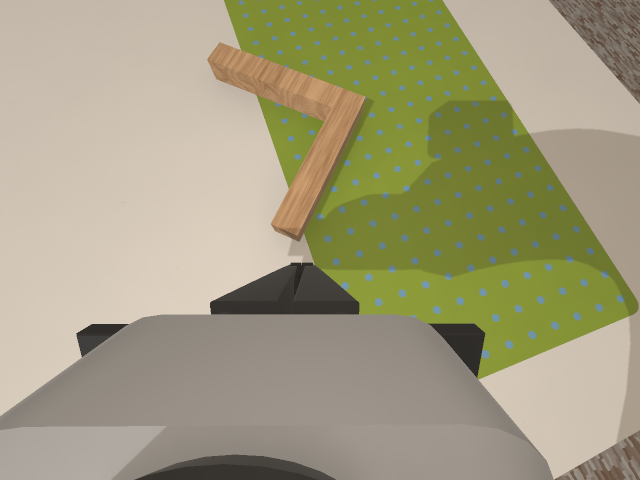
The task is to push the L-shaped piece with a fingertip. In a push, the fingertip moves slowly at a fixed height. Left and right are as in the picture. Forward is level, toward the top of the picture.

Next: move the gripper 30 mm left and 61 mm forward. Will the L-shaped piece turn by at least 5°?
Yes.
